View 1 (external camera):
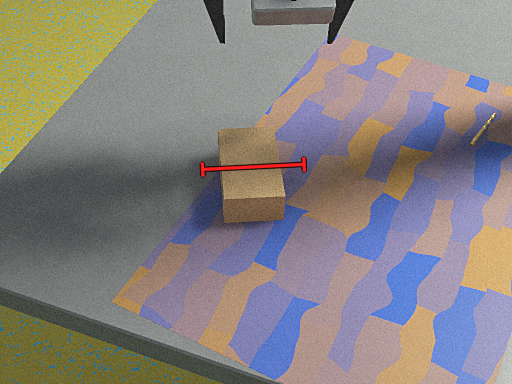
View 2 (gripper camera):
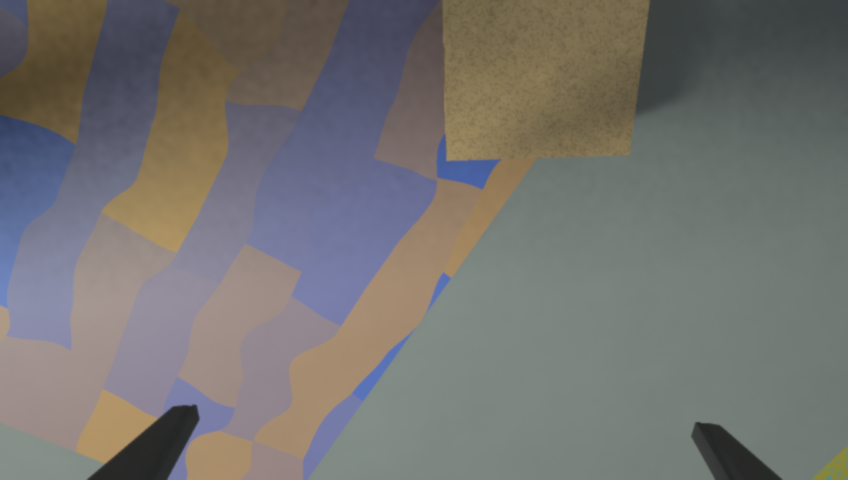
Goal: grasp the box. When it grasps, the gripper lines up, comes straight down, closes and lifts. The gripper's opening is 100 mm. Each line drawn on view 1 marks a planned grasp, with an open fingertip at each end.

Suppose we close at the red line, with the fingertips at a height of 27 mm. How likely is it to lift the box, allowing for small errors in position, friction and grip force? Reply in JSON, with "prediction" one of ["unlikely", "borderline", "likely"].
{"prediction": "likely"}

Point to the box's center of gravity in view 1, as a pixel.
(249, 173)
